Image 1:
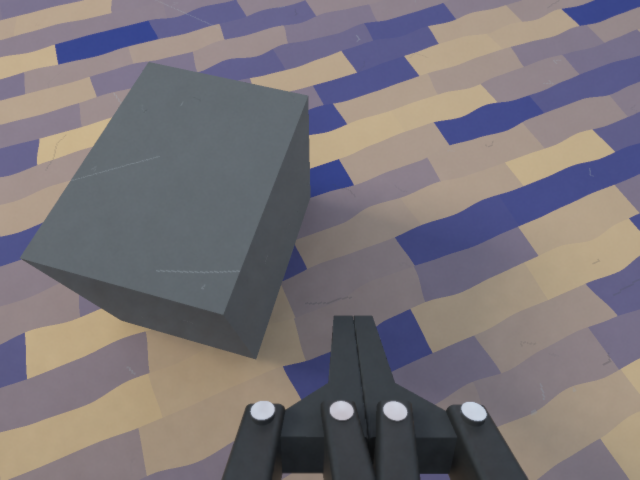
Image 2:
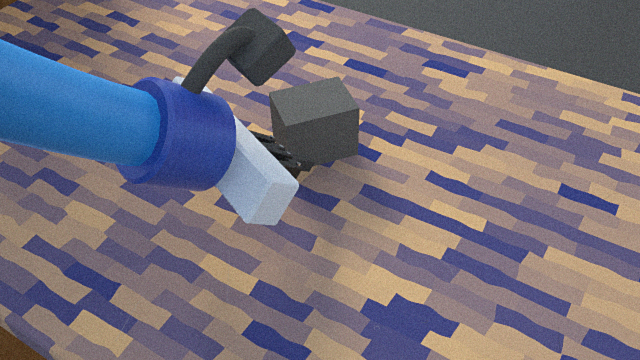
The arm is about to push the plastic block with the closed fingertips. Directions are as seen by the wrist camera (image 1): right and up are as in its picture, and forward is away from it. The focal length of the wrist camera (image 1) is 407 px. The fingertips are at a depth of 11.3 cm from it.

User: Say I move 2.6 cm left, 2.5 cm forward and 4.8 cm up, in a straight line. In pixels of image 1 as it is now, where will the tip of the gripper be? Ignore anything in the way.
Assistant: (269, 173)

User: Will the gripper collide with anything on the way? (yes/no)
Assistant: yes

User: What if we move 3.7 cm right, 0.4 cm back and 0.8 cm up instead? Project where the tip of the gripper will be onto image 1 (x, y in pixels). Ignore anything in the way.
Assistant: (492, 305)

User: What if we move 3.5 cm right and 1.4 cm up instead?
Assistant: (477, 278)

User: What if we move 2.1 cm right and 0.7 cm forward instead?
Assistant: (420, 325)

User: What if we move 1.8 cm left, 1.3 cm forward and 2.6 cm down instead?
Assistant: (291, 404)

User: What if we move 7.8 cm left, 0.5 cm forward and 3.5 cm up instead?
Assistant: (83, 205)

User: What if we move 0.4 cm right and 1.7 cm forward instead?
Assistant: (359, 318)
